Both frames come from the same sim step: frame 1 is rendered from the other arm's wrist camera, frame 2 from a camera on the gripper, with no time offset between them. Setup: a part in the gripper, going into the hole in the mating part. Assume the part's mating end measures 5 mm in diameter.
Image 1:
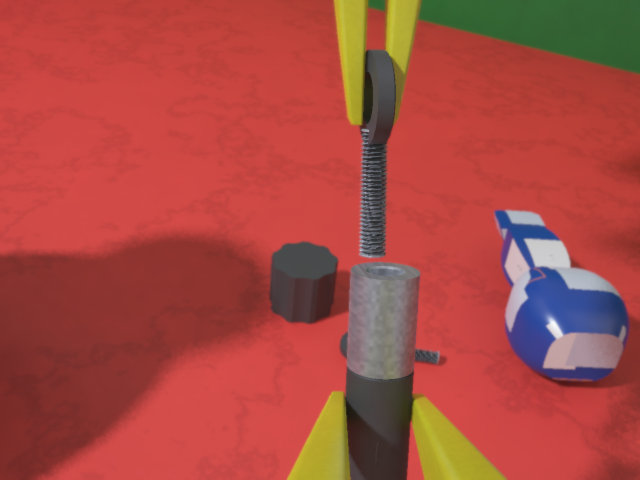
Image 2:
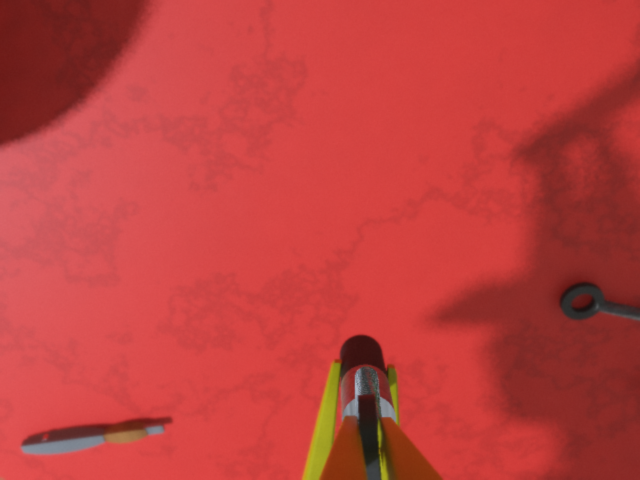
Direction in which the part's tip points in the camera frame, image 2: [0.04, -0.20, 0.98]
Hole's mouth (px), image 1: (385, 270)
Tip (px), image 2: (366, 376)
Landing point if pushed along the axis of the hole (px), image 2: (366, 376)
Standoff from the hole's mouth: 0.2 mm
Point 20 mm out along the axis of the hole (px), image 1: (391, 151)
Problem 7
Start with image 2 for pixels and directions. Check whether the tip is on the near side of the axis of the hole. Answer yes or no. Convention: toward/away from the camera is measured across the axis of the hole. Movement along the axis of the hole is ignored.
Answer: Yes
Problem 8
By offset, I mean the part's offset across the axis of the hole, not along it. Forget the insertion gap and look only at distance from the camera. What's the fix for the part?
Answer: Move it away from the camera.
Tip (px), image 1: (372, 255)
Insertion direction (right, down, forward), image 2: [0.01, -0.19, 0.98]
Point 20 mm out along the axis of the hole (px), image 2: (375, 469)
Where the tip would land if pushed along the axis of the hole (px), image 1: (372, 256)
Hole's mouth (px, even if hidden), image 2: (369, 420)
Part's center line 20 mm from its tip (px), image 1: (374, 145)
